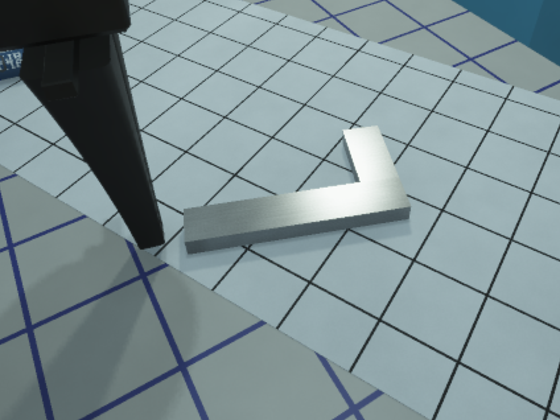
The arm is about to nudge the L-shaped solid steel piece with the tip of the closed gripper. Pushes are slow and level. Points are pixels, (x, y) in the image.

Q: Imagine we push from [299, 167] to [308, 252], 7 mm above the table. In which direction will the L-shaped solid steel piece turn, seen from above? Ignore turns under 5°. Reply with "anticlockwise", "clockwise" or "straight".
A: anticlockwise
